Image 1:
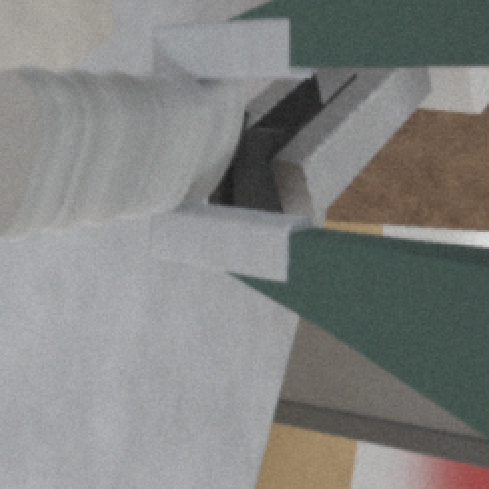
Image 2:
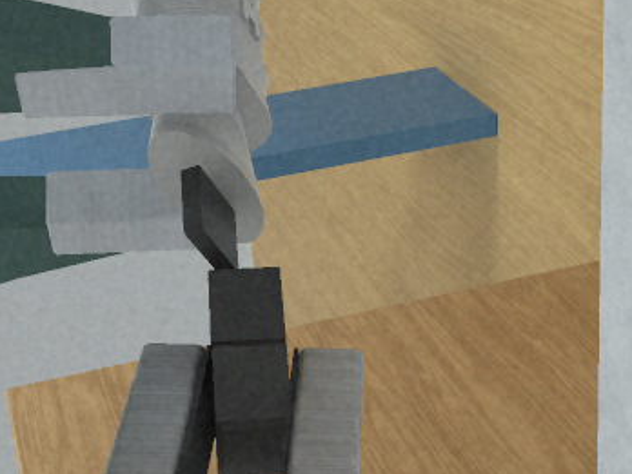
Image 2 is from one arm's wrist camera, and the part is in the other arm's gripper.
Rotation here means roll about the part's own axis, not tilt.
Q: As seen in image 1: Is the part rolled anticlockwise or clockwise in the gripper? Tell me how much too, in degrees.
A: clockwise, 23°
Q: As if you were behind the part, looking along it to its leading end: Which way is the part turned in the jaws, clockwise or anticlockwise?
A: clockwise
